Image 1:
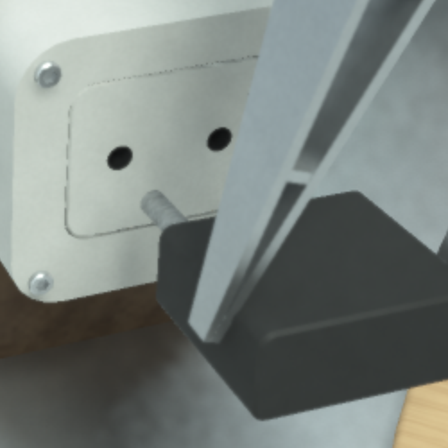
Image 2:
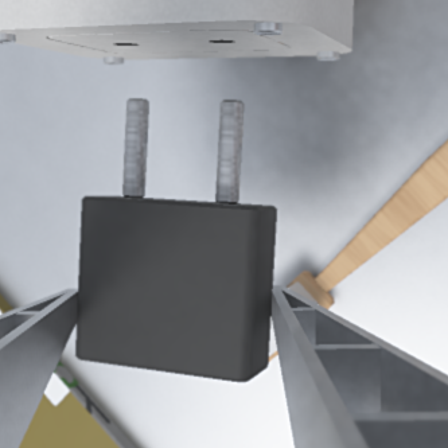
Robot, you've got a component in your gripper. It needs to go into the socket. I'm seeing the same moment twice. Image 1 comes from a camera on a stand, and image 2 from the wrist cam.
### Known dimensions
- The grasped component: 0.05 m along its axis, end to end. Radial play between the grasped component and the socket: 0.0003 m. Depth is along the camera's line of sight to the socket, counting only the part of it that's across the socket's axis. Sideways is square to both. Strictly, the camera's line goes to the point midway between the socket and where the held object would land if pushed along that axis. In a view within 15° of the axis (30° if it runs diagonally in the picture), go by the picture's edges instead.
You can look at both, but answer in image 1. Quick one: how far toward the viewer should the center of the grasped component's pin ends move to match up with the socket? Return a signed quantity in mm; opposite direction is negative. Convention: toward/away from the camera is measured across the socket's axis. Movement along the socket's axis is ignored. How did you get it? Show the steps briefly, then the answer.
Image 1: tip at (202, 191), socket at (170, 148)
Image 2: tip at (184, 99), socket at (172, 43)
Let g be the gap along the axis, d the offset away from image 1's camera, and s the offset to the right in image 1
s ≈ -0.9 mm
In image 1 it looks 8.9 mm out along the axis: 0.66 g + 0.75 d = 8.9
In image 2 it looks 10.3 mm out along the axis: 0.99 g + 0.05 d - 0.1 s = 10.3
Solving: g = 10.2 mm, d = 2.9 mm
Answer: 2.9

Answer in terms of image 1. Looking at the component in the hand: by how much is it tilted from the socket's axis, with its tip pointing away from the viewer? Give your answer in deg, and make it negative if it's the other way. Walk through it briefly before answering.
Tip at (202, 191)
50 mm back along its center line: (372, 357)
If it were straight, that would be at (375, 373)
The difference has a component of 13.2 px toward the viewer
At about 4.7 px/mm, that's 13.2 / 4.7 = 2.8 mm
Its tail end leans asin(2.8 / 50) = 3° that way, so its tip points away from the viewer
Answer: 3

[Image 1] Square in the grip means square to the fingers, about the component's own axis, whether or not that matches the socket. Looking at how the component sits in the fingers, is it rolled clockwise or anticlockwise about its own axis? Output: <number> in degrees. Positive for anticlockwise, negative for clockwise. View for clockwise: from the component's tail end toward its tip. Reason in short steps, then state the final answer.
Across its tip, its midline runs from (139, 202) to (264, 180)
Square in the fingers, that would run from (144, 181) to (259, 200)
So it's rolled about 19° anticlockwise
Answer: 19
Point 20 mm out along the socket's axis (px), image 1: (227, 208)
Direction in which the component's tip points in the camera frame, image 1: [-0.27, -0.41, 0.87]
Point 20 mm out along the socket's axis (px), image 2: (171, 152)
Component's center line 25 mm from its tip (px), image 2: (177, 232)
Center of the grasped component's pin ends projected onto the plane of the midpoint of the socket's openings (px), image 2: (184, 44)
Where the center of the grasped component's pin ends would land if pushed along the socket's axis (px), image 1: (175, 161)
